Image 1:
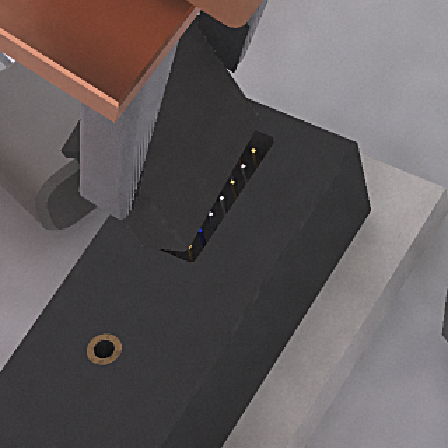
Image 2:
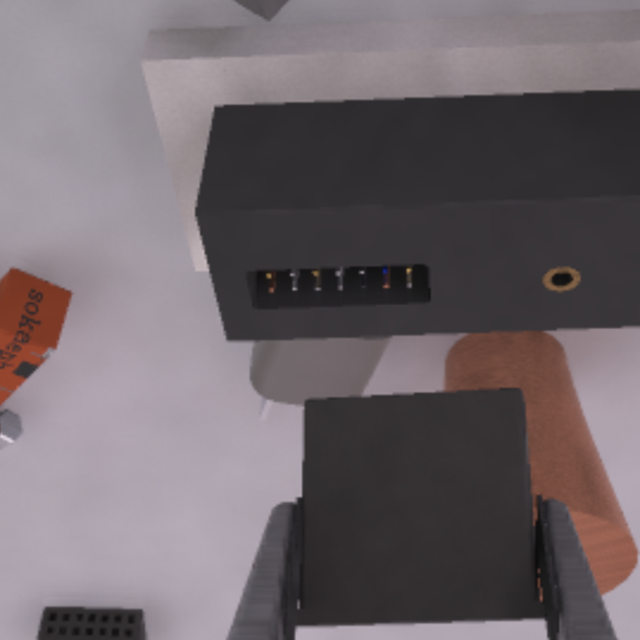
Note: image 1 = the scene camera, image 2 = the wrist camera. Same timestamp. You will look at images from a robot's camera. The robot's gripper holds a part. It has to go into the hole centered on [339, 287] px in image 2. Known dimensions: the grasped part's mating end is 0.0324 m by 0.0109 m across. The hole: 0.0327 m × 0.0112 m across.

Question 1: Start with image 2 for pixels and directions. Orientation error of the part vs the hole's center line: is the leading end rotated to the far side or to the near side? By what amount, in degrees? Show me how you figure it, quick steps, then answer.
If it were straight, the part would be seen about 58° from end-on
It's seen about 79° from end-on
Its back end leans 79 - 58 = 21° to the far side, so its leading end points to the near side
Answer: near side, 21°
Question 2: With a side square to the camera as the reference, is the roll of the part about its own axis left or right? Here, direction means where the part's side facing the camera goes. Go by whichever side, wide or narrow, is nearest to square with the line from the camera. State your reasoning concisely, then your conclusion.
Across its leading end, its midline runs from (310, 405) to (523, 394)
Square to the camera, that would run from (308, 403) to (523, 397)
So it's rolled about 7° left
Answer: left
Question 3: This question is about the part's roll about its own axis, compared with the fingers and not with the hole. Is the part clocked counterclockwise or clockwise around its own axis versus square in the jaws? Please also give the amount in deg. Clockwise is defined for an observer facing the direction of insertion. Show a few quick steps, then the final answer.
Across its leading end, its midline runs from (310, 405) to (523, 394)
Square in the fingers, that would run from (308, 403) to (523, 397)
So it's rolled about 7° counterclockwise
Answer: counterclockwise, 7°
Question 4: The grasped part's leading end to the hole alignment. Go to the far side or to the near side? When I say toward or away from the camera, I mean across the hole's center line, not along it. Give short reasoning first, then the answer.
Image 2: leading end at (416, 400), hole at (339, 287)
Image 1: leading end at (203, 182), hole at (211, 190)
Let g be the gap along the axis, d the offset away from image 2's camera, and s the offset to the right in image 2
s ≈ 12.9 mm
In image 2 it looks 16.1 mm out along the axis: 0.79 g + 0.61 d - 0.02 s = 16.1
In image 1 it looks -1.1 mm across the axis (right is positive): -0.66 d - 0.75 s = -1.1
Solving: g = 30.7 mm, d = -13.0 mm
Answer: far side
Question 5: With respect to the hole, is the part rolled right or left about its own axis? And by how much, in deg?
left, 6°
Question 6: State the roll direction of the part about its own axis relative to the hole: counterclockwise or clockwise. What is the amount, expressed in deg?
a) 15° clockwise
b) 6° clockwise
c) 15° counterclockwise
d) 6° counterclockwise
d
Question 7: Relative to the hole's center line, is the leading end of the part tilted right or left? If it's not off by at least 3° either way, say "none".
none
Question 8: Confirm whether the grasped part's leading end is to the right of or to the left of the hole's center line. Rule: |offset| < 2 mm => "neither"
right
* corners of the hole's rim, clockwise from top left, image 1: (229, 119), (276, 138), (193, 264), (144, 243)
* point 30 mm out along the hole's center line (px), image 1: (187, 107)
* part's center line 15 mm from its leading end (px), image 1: (166, 131)
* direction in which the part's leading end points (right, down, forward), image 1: [0.33, 0.66, 0.68]
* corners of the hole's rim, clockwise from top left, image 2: (244, 270), (428, 264), (430, 303), (253, 309)
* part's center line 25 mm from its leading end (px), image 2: (421, 587)
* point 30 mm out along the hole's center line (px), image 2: (332, 441)
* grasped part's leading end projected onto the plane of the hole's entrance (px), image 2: (412, 241)
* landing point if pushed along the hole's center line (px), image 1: (227, 265)
